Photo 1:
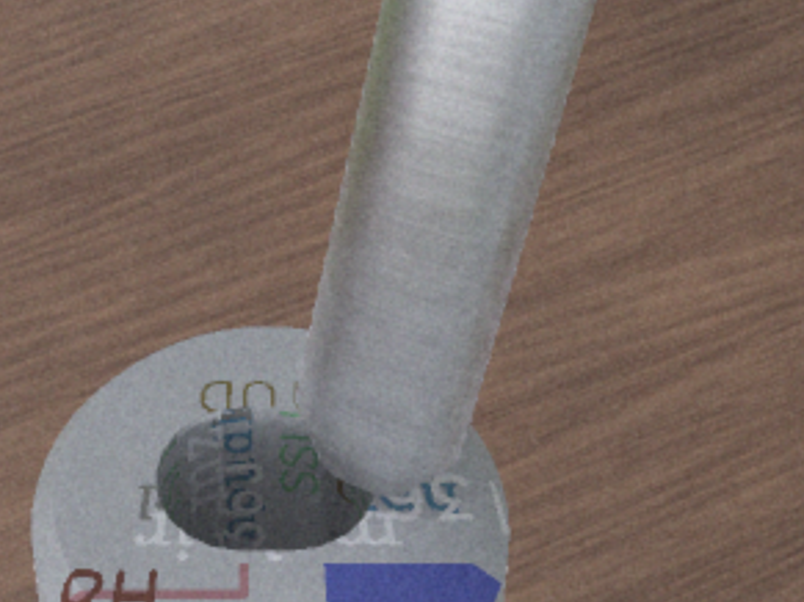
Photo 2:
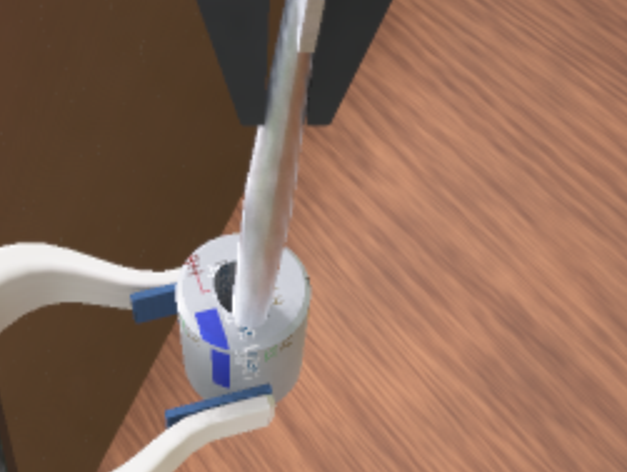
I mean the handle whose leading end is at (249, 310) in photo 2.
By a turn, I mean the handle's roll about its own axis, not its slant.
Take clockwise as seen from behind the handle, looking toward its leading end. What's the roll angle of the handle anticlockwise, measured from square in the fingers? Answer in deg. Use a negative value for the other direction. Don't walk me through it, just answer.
-1

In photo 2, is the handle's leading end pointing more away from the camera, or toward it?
away
